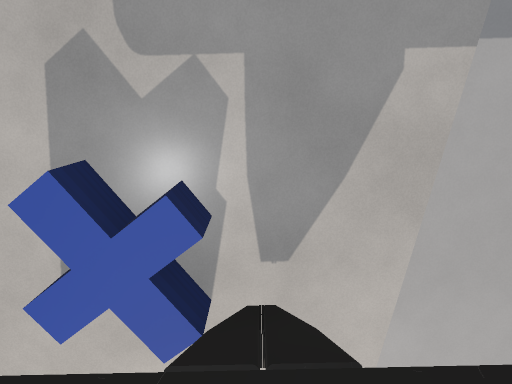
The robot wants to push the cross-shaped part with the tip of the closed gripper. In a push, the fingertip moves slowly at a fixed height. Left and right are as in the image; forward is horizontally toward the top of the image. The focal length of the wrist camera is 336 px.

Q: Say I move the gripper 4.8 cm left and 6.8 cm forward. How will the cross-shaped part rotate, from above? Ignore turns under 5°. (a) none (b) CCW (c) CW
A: b
